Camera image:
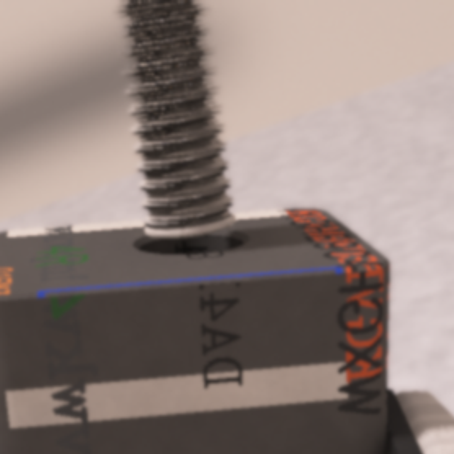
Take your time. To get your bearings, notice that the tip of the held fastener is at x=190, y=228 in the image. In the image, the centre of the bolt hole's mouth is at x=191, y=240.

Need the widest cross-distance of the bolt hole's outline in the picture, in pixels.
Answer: 106 px
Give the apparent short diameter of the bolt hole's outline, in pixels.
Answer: 24 px
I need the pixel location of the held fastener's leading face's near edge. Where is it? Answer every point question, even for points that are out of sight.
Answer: x=190, y=237
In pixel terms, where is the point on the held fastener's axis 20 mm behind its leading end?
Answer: x=164, y=30
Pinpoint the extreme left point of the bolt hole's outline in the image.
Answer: x=138, y=243
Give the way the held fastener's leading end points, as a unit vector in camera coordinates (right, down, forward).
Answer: [0.14, 0.94, 0.32]
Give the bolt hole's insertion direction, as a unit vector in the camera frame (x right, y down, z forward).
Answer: [0.06, 0.93, 0.36]
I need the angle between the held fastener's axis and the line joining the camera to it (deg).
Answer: 80°
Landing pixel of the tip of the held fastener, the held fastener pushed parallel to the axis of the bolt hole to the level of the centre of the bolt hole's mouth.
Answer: x=191, y=244
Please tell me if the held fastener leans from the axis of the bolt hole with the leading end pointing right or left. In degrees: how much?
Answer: Right, 5°
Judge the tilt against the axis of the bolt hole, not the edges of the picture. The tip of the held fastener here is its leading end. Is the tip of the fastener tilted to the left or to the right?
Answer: The tip is tilted to the right.
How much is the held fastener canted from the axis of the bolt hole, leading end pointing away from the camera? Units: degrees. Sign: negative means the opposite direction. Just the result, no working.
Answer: -2
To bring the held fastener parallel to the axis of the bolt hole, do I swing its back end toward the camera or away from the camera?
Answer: Toward
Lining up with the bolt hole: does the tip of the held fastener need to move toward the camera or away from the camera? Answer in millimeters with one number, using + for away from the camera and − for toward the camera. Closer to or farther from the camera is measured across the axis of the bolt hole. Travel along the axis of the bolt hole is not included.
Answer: 1.6
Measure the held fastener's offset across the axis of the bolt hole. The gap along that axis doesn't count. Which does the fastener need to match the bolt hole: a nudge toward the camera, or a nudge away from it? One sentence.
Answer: It needs a nudge away from the camera.
